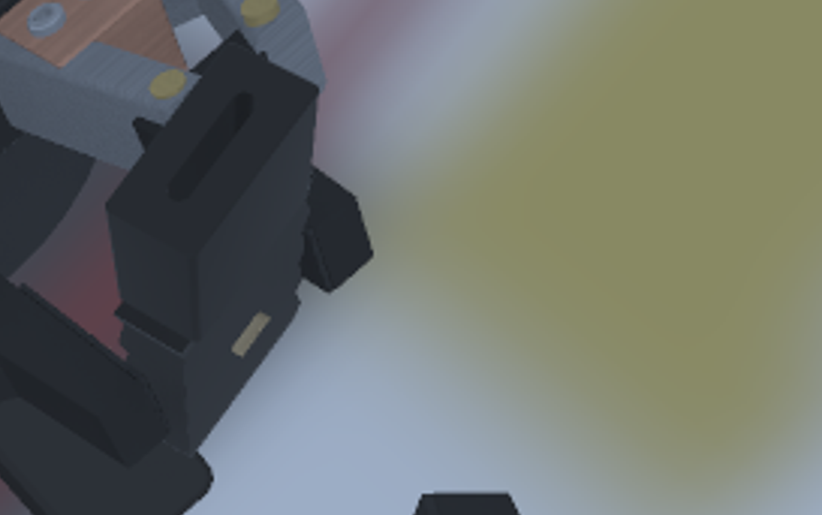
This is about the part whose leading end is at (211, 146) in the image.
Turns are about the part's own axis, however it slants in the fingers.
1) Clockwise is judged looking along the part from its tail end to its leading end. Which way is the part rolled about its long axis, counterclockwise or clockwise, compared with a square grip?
Clockwise
